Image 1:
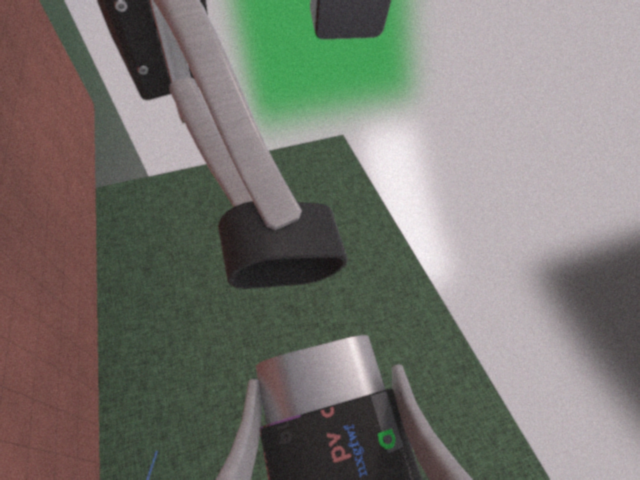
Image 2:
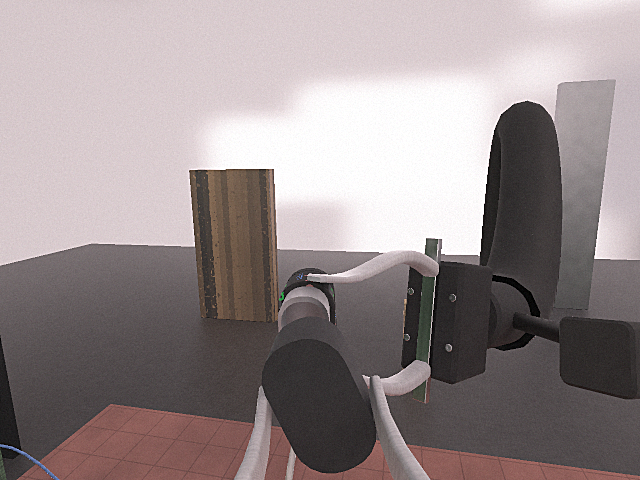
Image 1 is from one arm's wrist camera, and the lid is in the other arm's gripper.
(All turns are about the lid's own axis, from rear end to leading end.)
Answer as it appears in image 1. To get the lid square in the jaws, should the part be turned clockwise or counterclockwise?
counterclockwise
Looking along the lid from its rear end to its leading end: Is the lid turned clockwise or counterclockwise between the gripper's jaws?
counterclockwise
